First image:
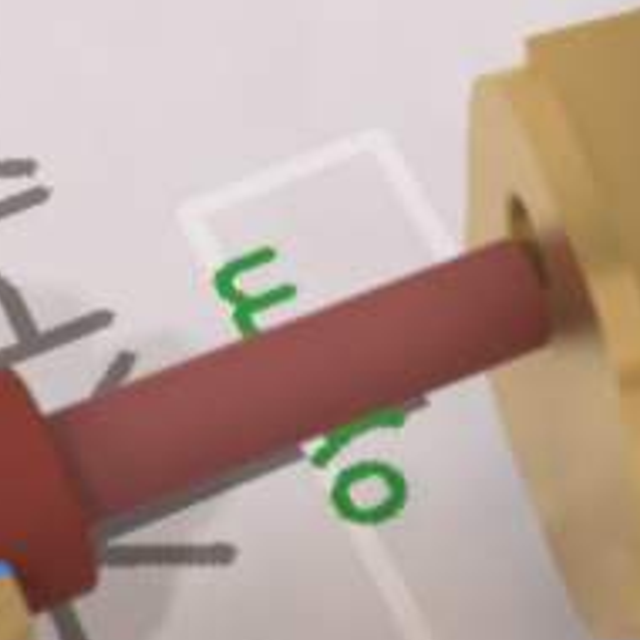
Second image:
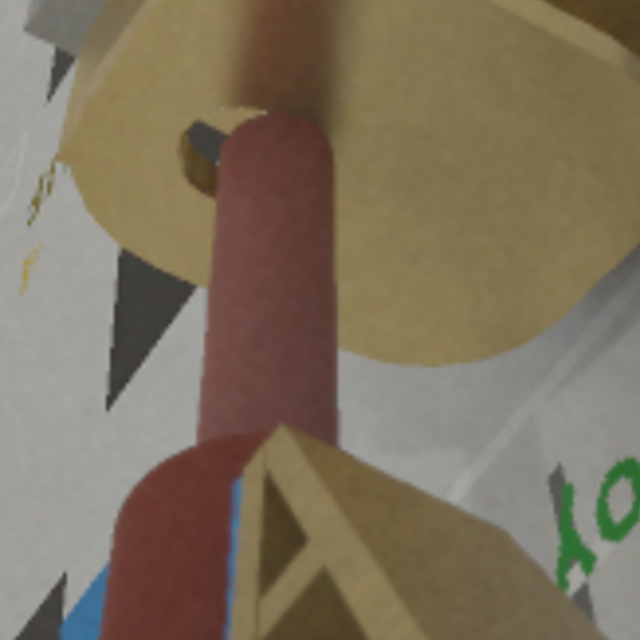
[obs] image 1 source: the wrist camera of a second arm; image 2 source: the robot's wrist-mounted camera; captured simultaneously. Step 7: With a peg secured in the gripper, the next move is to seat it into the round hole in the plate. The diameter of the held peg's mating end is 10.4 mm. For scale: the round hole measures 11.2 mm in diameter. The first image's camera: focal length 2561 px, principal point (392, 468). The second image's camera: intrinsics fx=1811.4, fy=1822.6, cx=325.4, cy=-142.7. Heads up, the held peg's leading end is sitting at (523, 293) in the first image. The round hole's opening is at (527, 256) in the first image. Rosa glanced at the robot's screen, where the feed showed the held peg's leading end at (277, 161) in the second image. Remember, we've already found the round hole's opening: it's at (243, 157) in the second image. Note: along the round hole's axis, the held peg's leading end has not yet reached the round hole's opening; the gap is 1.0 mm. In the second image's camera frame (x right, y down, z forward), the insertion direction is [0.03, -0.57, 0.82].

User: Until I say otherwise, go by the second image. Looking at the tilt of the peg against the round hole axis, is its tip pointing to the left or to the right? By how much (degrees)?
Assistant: Left, 1°
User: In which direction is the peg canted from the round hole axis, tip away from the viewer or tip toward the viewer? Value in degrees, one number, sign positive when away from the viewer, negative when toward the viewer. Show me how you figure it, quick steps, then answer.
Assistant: If it were straight, the peg would be seen about 44° from end-on
It's seen about 35° from end-on
Its back end leans 44 - 35 = 9° toward the viewer, so its tip points away from the viewer
Answer: 9
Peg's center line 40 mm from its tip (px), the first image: (107, 456)
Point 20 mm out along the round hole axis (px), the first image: (310, 314)
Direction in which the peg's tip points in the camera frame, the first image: [0.90, -0.36, 0.26]
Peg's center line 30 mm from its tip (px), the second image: (269, 392)
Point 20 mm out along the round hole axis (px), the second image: (225, 329)
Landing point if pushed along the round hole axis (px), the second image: (277, 154)
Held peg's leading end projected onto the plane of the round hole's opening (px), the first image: (533, 290)
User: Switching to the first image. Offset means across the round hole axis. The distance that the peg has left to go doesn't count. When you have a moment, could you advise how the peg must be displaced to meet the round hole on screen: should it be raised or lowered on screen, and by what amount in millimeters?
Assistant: Raised, 3.1 mm
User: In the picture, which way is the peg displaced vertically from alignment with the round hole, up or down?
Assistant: Down
